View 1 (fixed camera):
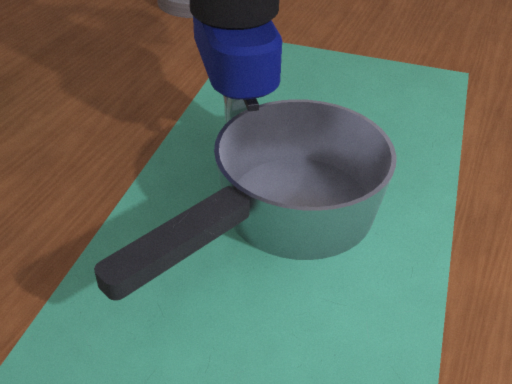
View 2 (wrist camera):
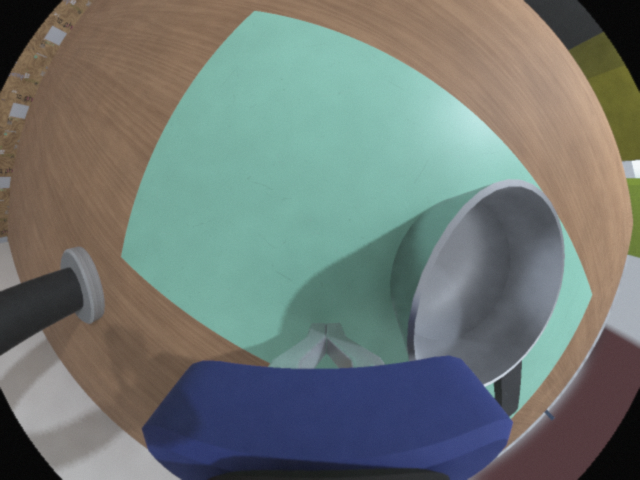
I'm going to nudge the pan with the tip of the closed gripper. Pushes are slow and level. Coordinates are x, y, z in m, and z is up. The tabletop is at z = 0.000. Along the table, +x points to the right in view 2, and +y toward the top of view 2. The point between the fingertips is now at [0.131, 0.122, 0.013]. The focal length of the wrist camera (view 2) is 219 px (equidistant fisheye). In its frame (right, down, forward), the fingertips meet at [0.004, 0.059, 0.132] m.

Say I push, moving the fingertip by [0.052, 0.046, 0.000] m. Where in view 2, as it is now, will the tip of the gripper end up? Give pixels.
[411, 262]

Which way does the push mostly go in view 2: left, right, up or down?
right

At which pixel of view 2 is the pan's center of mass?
[478, 292]

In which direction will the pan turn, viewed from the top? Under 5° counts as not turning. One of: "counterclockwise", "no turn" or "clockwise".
clockwise
